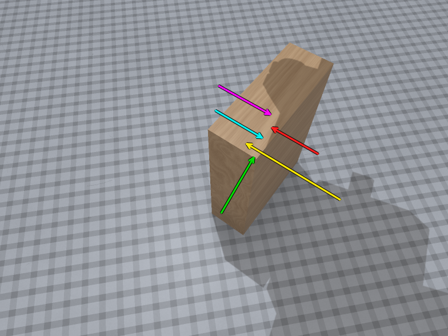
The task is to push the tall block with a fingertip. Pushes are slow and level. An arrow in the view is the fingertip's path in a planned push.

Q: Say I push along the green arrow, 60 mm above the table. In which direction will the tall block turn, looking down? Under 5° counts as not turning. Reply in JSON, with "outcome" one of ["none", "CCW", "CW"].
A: {"outcome": "none"}
